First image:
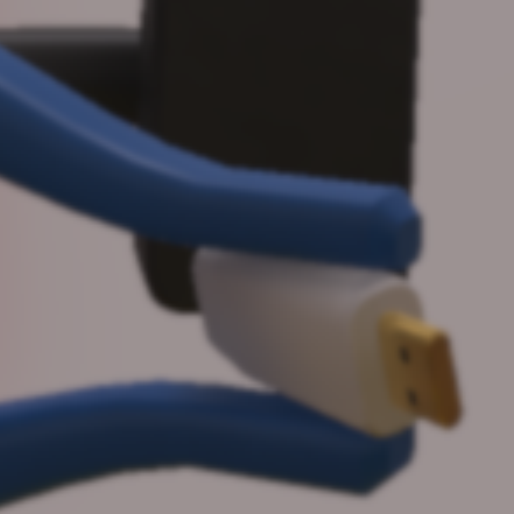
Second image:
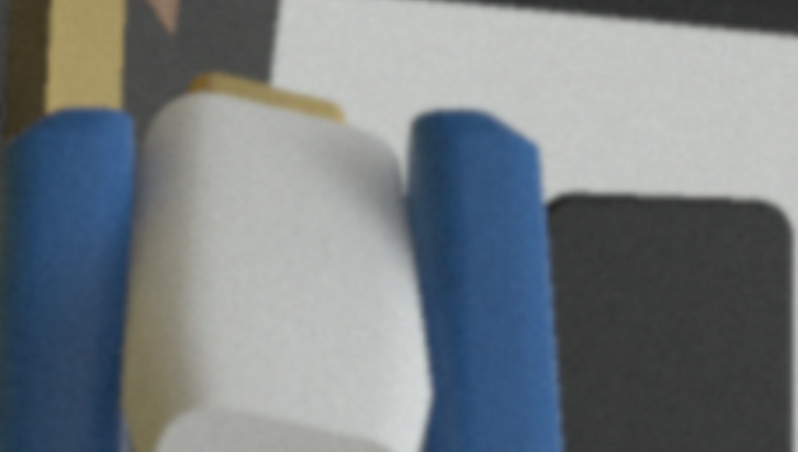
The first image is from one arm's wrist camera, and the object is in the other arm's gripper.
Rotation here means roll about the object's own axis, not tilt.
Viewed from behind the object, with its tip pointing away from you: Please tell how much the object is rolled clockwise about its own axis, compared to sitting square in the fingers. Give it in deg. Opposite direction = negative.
15

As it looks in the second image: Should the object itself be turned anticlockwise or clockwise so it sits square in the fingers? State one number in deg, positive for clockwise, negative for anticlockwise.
-15

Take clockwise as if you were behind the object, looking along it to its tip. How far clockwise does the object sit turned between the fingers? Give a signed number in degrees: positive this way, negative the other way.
15

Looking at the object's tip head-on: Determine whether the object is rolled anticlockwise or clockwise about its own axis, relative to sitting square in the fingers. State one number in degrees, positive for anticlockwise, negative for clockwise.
15
